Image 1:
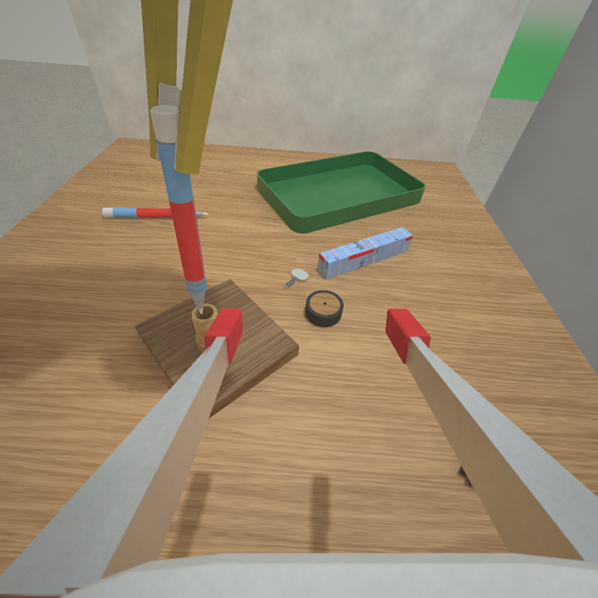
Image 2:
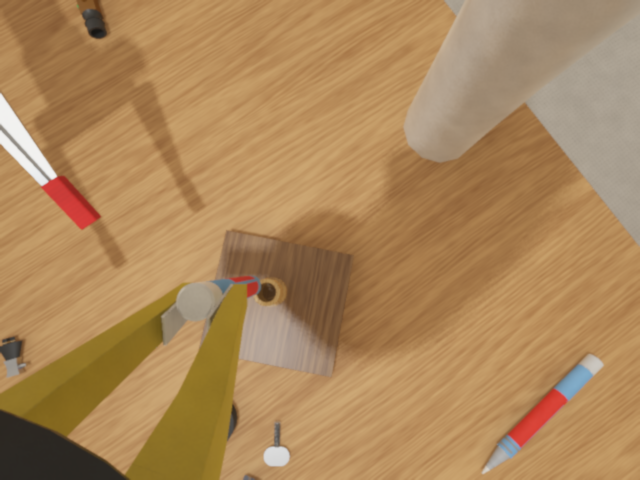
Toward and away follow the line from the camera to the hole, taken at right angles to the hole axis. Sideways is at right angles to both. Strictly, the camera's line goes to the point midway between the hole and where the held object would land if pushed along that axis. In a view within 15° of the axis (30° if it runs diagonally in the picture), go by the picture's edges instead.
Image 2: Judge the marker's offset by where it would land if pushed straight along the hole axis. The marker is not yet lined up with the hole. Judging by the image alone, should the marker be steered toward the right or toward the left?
Toward the right

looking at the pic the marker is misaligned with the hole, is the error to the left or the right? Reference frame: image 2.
to the left

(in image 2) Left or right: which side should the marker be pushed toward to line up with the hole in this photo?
right

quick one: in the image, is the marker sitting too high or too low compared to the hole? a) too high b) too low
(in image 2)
a

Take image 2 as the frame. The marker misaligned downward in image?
No

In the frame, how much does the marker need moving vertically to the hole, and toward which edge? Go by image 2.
6.6 mm, toward the bottom edge

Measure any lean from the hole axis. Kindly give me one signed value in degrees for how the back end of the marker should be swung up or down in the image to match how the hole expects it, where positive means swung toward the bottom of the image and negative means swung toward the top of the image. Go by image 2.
-3°

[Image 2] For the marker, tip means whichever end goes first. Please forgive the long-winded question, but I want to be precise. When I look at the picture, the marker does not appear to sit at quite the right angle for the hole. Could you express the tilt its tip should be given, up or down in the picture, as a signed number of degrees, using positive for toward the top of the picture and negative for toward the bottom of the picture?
-3°

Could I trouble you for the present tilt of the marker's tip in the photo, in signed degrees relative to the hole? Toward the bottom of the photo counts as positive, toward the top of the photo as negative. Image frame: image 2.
-3°
